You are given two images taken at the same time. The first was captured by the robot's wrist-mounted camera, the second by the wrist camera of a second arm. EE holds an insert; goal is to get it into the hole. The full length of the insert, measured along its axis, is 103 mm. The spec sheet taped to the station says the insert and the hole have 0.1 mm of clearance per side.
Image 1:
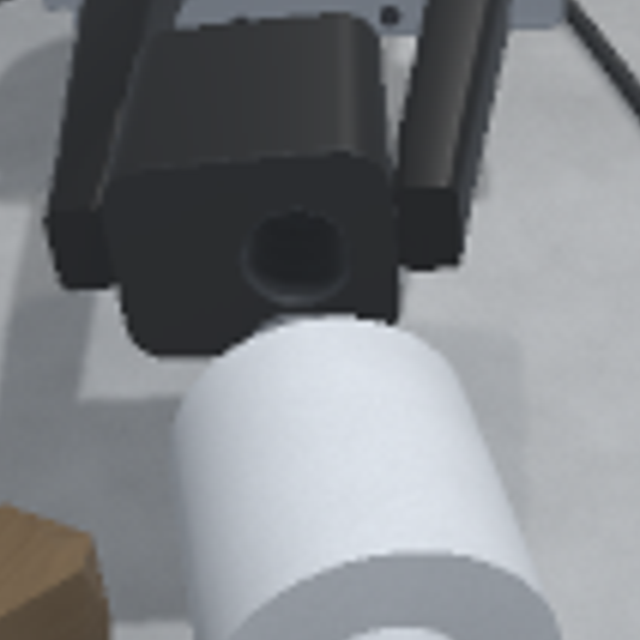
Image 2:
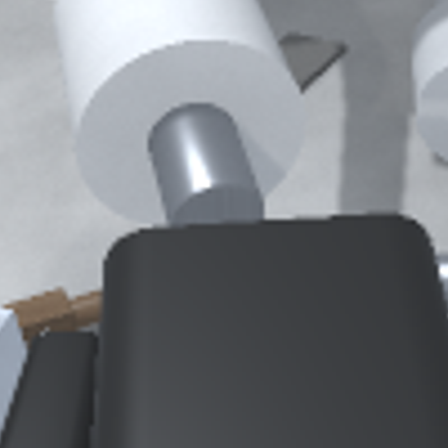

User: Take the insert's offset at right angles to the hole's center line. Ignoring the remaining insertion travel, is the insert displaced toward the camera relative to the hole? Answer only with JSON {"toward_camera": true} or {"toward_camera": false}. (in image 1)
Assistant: {"toward_camera": false}
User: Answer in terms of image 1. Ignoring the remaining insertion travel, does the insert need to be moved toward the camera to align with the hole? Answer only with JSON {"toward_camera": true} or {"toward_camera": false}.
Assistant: {"toward_camera": true}
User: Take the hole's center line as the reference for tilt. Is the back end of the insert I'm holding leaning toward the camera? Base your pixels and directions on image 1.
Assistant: Yes.
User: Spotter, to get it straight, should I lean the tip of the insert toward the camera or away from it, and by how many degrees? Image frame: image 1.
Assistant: Toward the camera, 2°
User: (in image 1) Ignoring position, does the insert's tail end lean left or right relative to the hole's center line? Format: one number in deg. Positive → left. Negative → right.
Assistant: -10
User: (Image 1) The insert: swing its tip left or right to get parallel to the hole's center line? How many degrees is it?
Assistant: right, 10 degrees
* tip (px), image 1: [295, 356]
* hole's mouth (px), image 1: [296, 258]
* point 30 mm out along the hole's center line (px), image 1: [292, 382]
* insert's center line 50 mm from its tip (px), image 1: [365, 611]
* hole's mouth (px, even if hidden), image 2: [222, 319]
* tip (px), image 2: [218, 221]
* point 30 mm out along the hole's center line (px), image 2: [216, 177]
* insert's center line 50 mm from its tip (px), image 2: [162, 43]
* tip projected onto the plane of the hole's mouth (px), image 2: [222, 328]
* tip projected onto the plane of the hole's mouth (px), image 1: [298, 268]
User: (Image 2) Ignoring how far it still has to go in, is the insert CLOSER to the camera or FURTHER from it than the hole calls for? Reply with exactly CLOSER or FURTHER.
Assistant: FURTHER
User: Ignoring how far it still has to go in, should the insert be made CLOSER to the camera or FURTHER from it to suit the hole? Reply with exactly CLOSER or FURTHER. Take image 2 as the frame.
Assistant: CLOSER
